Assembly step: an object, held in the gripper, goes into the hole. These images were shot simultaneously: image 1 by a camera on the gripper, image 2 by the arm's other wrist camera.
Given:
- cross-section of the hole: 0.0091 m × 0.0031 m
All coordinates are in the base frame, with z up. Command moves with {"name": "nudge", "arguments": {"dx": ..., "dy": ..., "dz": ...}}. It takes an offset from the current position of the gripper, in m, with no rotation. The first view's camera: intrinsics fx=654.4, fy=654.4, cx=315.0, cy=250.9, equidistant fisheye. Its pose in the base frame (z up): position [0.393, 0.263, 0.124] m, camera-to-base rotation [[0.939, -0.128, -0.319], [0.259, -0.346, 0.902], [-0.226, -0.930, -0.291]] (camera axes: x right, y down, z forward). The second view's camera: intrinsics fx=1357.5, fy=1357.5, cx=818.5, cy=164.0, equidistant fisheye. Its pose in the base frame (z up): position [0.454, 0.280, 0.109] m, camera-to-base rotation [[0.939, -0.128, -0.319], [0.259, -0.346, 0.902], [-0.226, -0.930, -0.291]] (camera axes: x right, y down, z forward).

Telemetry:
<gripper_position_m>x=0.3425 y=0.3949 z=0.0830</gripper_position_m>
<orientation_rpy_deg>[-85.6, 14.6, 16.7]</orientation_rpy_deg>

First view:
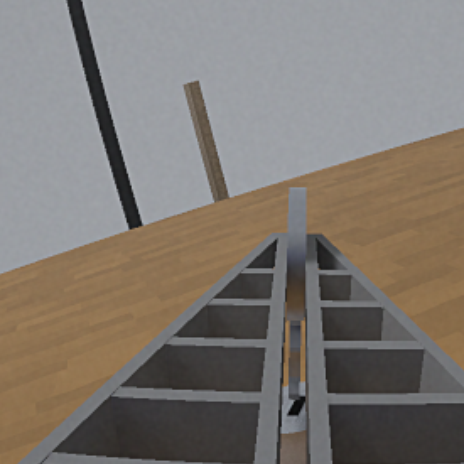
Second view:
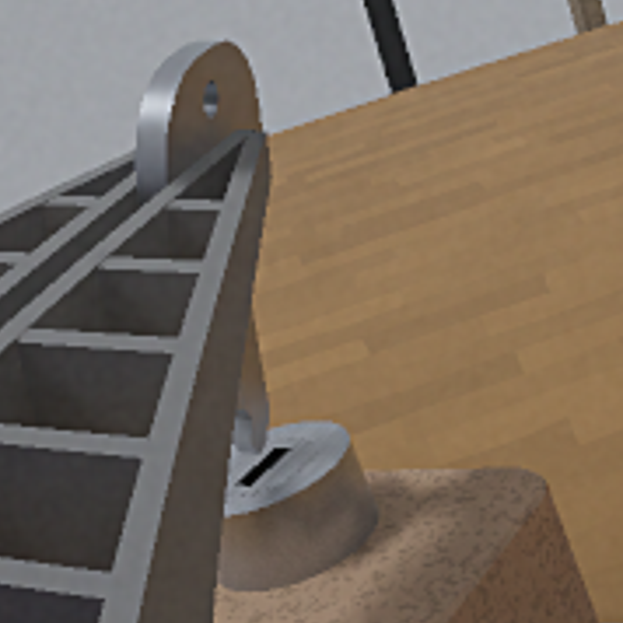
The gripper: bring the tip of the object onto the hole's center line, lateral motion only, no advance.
{"name": "nudge", "arguments": {"dx": 0.0002, "dy": 0.0001, "dz": 0.0000}}

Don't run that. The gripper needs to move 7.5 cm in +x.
{"name": "nudge", "arguments": {"dx": 0.0750, "dy": 0.0000, "dz": 0.0000}}
